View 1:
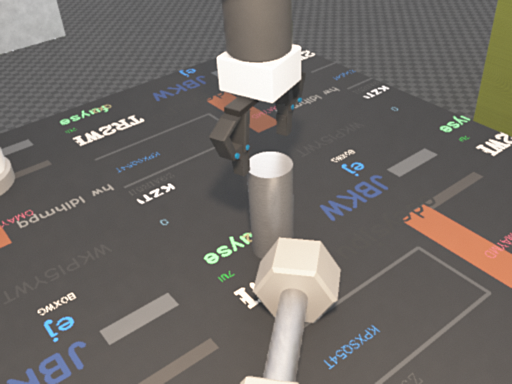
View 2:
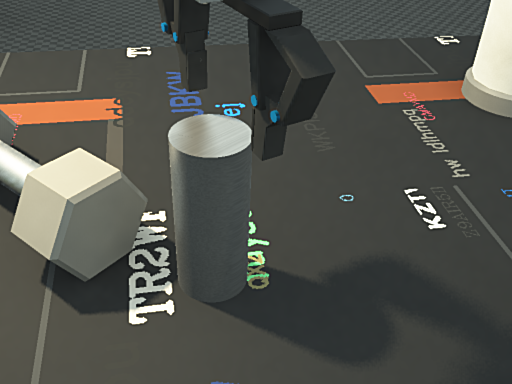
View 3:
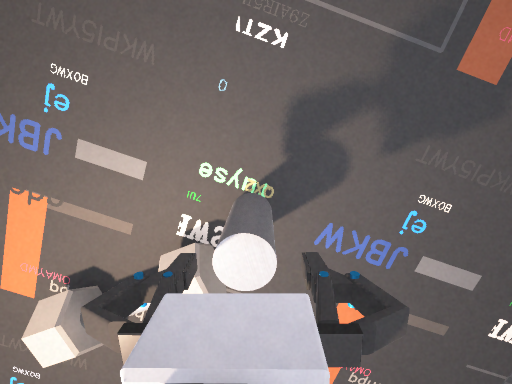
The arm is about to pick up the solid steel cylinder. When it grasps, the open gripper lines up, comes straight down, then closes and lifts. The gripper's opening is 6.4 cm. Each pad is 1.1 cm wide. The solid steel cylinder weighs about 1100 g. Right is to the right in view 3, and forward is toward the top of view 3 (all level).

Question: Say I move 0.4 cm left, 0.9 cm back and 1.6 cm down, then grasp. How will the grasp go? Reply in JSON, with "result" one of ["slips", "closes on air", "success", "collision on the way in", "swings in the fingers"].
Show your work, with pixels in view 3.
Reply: Open fingertips: (198, 259) and (291, 259)
Their height above the table: 9.5 cm
Way in: clear.
The fingers overlap it by 0.6 cm from their tips.
Width at the pads: 4.2 cm
Once gripped, the pads press on it head-on.
Weight: about 1100 g
Center of mass: (248, 232), 0.1 cm horizontally from the middle of where it's gripped
The pads can hold that.
Answer: {"result": "success"}
